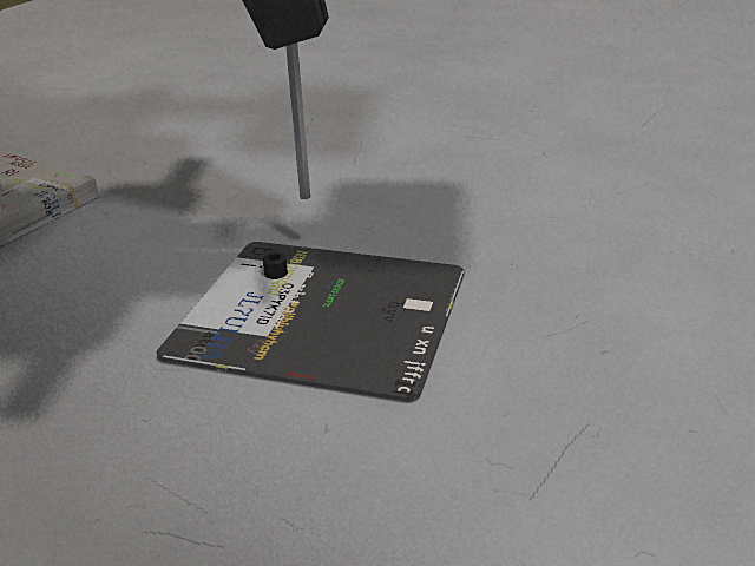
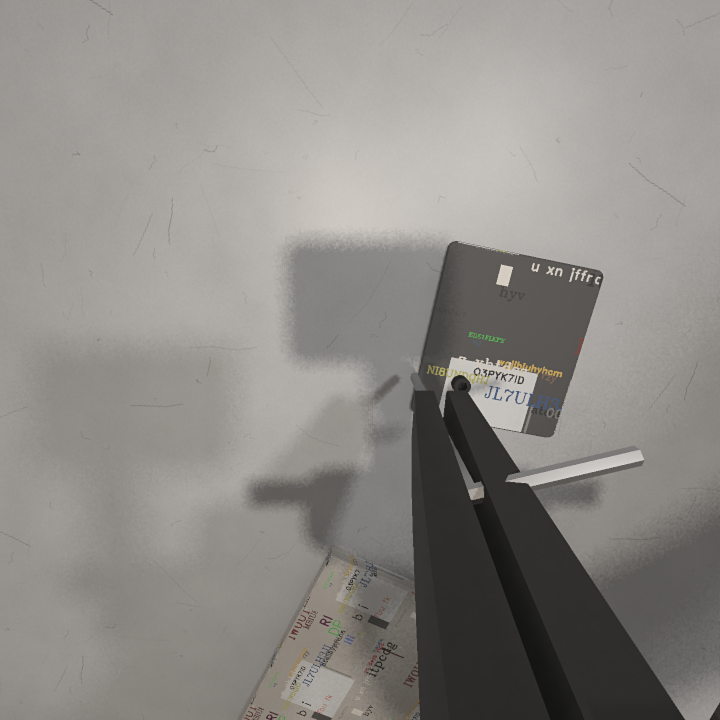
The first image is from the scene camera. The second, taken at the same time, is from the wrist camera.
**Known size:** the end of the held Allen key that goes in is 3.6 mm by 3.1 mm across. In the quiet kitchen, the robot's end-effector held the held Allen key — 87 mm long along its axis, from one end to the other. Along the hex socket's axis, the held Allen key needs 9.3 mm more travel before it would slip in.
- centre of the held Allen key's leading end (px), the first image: x=305, y=197
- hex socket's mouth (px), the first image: x=274, y=257
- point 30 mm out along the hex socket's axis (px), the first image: x=262, y=159
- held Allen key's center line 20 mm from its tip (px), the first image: x=299, y=133
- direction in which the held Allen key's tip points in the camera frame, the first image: [0.03, 0.85, 0.53]
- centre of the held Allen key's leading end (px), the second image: x=414, y=376
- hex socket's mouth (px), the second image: x=462, y=386
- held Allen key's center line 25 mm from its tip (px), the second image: x=424, y=397
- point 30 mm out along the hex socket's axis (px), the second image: x=483, y=412
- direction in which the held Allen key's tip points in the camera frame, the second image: [0.00, -0.23, 0.97]
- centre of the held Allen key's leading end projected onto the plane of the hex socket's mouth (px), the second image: x=411, y=370
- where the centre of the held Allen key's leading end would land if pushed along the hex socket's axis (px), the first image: x=307, y=225
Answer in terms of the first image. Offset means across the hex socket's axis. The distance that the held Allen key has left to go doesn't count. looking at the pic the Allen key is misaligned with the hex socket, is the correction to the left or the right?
to the left
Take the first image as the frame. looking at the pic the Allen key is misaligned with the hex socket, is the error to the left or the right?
to the right
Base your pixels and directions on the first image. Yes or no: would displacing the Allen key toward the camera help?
Yes
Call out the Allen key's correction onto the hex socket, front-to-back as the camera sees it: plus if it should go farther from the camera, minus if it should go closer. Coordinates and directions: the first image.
-17.5 mm
